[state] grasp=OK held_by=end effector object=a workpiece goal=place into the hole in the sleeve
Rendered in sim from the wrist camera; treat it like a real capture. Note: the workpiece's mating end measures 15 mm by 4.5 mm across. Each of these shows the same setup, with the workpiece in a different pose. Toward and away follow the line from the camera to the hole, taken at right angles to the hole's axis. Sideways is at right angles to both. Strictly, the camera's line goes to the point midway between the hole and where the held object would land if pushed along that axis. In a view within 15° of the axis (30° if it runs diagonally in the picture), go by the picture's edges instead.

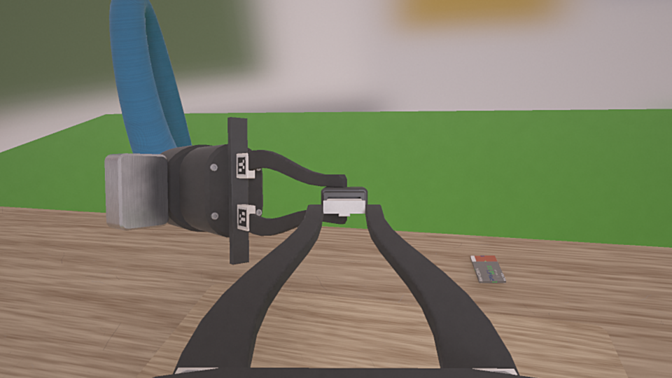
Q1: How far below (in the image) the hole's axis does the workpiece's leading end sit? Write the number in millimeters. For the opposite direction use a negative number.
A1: 0
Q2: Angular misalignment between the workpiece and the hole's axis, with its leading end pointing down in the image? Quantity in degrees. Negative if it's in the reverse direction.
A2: 0
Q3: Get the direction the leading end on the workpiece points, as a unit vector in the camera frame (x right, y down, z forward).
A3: [0.02, -0.04, 1.00]
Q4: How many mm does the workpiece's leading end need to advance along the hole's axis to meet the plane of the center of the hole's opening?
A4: Hard to tell when looking along the axis: probably 9 to 29 mm. A side view would help.

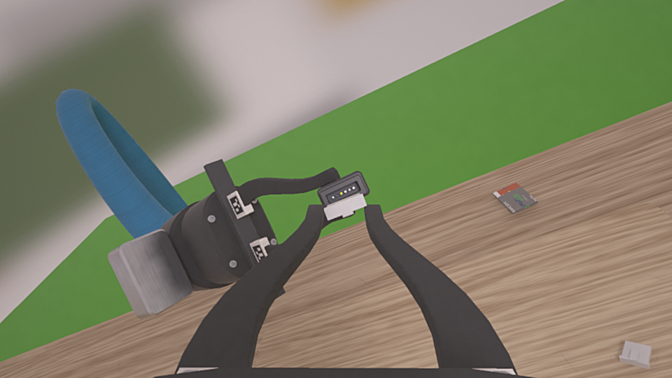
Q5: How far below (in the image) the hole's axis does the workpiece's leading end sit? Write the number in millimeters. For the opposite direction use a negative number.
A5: +5
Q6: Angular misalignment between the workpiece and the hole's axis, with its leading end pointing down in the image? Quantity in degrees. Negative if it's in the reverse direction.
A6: 0
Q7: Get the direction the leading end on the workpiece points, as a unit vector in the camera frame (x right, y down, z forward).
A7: [0.02, -0.04, 1.00]
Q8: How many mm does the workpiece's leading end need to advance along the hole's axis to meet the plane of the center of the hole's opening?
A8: Hard to tell when looking along the axis: probably 0 to 19 mm. A side view would help.

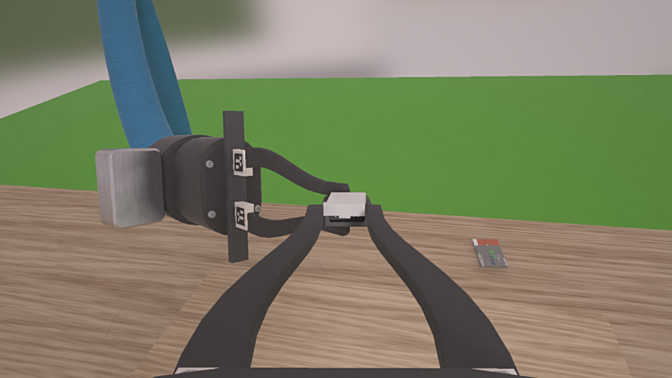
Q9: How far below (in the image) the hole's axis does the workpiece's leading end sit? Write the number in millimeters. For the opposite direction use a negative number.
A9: -9
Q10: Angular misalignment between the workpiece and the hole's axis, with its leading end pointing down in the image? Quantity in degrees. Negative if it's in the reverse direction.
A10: -11
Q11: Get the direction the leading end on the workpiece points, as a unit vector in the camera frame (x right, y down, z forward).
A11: [0.14, -0.30, 0.94]
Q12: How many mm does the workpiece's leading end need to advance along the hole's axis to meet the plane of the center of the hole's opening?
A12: Hard to tell when looking along the axis: probably 0 to 18 mm. A side view would help.

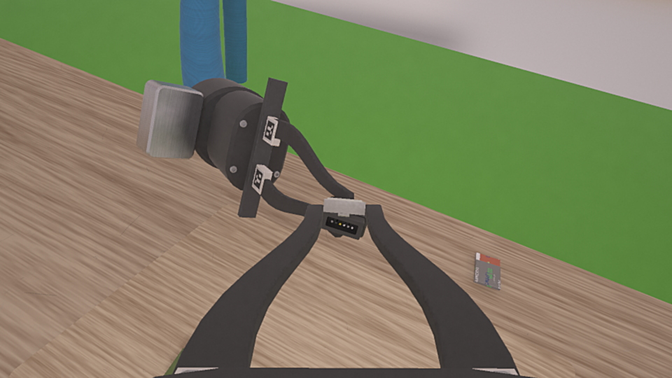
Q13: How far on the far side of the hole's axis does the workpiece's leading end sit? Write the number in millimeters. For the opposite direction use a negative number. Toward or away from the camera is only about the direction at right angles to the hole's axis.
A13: -14
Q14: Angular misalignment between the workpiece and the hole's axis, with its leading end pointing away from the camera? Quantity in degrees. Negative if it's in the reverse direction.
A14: +12
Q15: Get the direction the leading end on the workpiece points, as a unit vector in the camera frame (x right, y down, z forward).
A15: [0.02, -0.04, 1.00]
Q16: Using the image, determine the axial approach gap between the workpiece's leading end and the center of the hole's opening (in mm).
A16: 13 mm

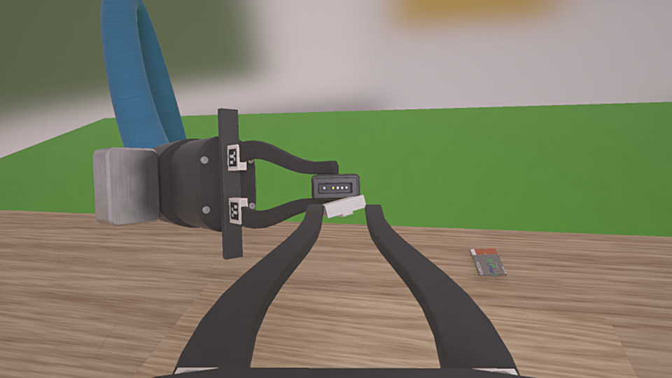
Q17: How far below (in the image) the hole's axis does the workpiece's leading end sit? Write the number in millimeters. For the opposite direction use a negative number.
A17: +8
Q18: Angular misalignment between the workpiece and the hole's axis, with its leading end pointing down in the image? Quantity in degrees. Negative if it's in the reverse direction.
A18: +5
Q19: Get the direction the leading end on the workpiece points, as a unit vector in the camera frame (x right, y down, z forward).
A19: [-0.28, 0.04, 0.96]
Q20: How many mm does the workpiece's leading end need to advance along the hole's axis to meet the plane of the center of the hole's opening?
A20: Hard to tell when looking along the axis: probably 3 to 23 mm. A side view would help.

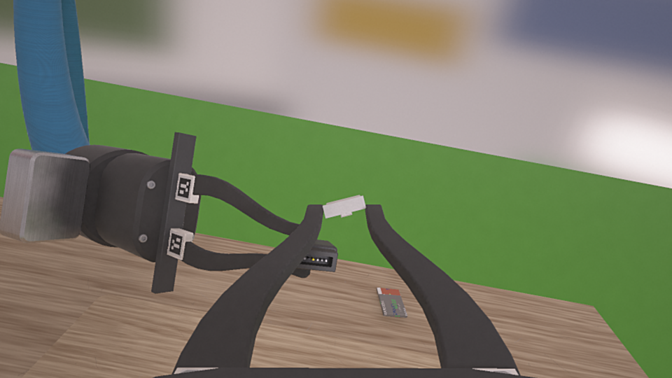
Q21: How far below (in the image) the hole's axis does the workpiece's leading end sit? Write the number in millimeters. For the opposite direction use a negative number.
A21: -26
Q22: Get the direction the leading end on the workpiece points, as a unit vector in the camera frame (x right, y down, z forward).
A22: [0.02, -0.04, 1.00]
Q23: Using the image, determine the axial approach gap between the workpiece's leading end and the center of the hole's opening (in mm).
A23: 9 mm

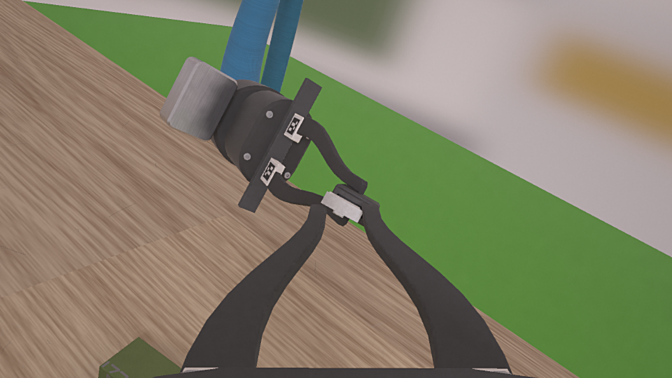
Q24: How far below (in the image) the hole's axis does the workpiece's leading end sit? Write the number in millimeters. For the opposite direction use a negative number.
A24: -1
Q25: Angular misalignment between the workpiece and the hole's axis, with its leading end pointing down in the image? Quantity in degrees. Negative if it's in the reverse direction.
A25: -2
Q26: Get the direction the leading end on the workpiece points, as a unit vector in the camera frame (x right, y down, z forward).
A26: [0.02, -0.04, 1.00]
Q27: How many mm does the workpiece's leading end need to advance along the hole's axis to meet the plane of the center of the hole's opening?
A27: Hard to tell when looking along the axis: probably 4 to 24 mm. A side view would help.

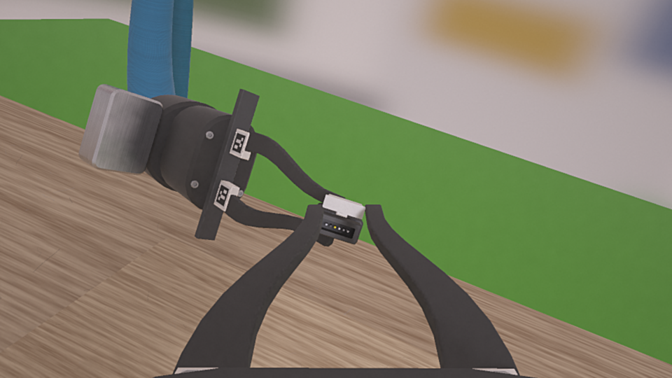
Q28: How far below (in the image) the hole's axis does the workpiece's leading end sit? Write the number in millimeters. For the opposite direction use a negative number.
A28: -11
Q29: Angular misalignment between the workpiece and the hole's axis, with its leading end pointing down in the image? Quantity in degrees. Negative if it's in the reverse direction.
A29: +2
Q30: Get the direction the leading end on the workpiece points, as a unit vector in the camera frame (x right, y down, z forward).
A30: [0.02, -0.04, 1.00]
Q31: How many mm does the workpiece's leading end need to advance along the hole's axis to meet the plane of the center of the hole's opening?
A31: Hard to tell when looking along the axis: probably 0 to 17 mm. A side view would help.
